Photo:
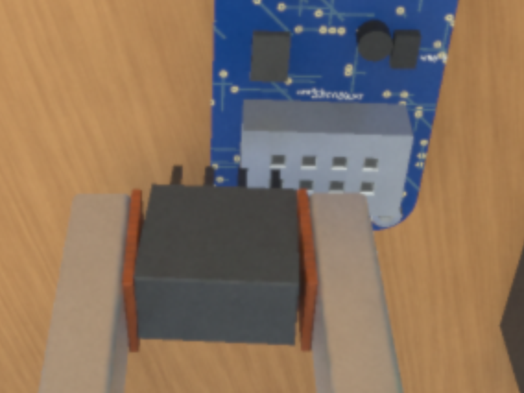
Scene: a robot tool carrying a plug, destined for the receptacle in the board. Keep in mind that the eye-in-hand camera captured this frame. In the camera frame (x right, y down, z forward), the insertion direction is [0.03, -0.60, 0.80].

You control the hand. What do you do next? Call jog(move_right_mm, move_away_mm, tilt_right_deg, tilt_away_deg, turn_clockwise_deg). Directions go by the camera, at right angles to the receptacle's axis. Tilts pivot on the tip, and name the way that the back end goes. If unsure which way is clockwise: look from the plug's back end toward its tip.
jog(15.7, 4.5, 2, 4, 2)
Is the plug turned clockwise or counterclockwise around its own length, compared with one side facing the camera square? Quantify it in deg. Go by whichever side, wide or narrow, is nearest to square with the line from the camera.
3.6° counterclockwise
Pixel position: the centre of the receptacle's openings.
(323, 174)
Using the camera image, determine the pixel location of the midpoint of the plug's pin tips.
(226, 184)
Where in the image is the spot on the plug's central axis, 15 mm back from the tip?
(221, 244)
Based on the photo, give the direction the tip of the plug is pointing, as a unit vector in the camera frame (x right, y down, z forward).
[0.06, -0.55, 0.83]
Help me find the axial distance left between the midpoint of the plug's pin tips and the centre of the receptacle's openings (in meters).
0.0069
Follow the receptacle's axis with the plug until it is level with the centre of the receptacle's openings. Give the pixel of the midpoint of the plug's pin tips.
(227, 157)
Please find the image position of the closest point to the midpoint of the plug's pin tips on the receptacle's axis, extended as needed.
(326, 201)
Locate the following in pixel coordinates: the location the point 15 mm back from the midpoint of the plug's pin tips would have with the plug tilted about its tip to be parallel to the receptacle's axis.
(224, 249)
